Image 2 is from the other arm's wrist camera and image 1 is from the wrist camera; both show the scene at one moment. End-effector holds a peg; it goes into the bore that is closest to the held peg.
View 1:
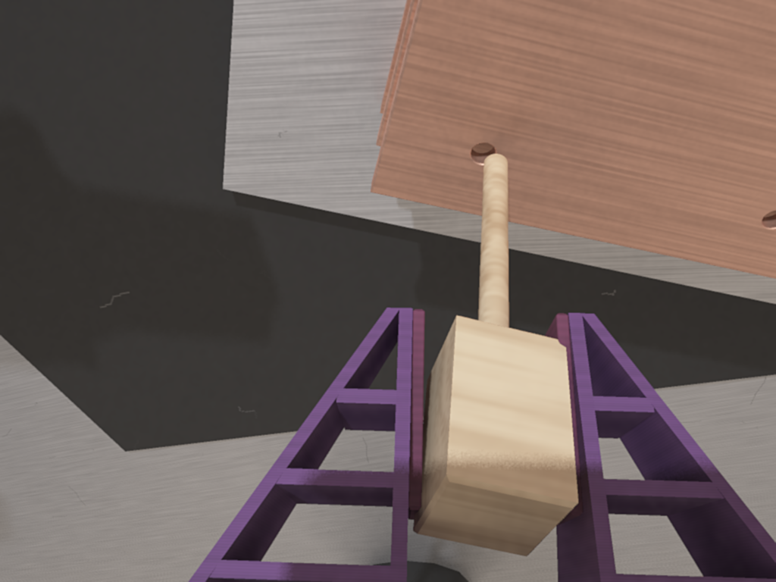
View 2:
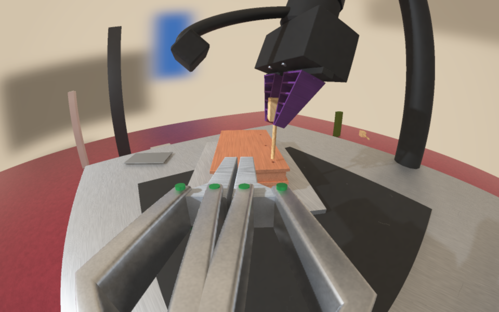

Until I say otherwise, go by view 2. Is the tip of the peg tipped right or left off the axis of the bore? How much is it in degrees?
left, 1°
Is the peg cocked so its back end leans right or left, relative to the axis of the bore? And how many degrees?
right, 1°
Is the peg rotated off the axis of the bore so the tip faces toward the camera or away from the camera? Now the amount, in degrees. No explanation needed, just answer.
away, 3°
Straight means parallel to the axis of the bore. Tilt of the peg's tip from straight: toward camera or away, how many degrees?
Away, 3°
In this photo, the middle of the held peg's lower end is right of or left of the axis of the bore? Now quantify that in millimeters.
left, 1.3 mm
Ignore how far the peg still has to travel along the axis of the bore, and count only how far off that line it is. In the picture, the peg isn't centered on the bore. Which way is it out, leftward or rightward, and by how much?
Leftward, 1.3 mm
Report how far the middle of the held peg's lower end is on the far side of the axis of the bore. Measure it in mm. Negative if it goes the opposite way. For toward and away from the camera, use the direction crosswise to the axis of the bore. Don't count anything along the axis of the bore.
1.7
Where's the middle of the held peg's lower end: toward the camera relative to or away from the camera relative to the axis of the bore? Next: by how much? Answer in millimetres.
away, 1.7 mm
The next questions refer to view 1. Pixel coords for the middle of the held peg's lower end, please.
(495, 163)
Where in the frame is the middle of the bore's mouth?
(483, 153)
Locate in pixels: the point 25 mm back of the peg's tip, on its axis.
(494, 257)
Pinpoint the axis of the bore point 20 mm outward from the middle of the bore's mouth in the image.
(487, 224)
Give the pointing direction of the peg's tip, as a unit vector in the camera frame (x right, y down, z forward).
[0.11, -0.72, 0.69]
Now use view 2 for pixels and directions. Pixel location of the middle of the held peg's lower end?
(272, 158)
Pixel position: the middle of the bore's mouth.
(273, 162)
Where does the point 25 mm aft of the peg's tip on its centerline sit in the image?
(274, 138)
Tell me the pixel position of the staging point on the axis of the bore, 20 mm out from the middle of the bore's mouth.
(274, 145)
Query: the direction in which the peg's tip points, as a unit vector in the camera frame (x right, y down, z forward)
[-0.02, 0.90, 0.43]
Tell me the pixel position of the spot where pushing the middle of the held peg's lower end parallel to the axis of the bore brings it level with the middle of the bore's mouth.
(272, 161)
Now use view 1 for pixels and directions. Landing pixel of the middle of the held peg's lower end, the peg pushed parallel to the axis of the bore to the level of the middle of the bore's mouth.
(494, 152)
